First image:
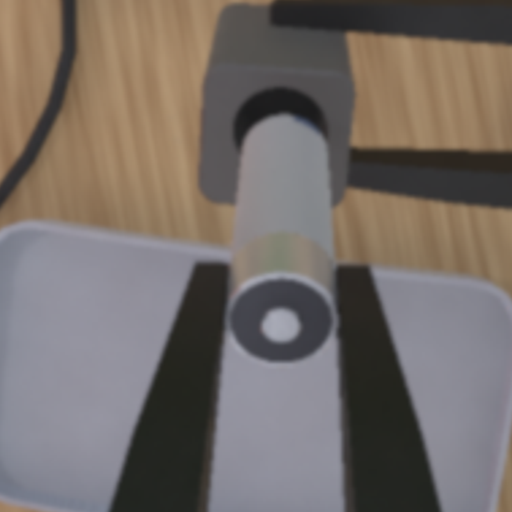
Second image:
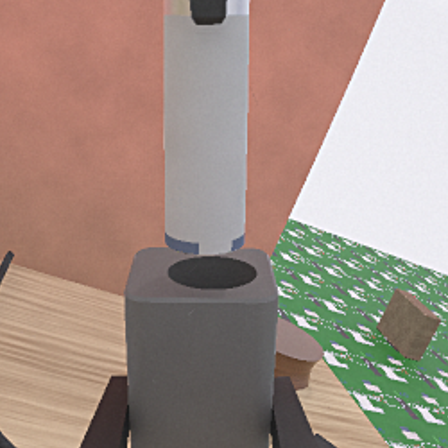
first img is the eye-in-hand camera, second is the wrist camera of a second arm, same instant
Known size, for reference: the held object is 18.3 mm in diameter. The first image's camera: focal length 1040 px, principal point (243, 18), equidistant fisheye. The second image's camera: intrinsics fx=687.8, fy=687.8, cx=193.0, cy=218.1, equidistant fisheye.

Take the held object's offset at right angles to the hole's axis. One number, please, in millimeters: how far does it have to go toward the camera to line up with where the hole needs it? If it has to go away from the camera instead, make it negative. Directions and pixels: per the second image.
-1.2 mm
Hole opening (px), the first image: (280, 131)
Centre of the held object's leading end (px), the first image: (284, 153)
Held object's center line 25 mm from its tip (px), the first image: (283, 207)
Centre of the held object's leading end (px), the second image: (204, 242)
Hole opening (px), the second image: (212, 272)
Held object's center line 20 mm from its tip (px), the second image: (205, 157)
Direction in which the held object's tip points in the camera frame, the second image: [0.00, 0.95, 0.30]
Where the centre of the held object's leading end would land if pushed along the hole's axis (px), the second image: (204, 273)
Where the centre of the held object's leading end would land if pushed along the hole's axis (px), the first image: (284, 139)
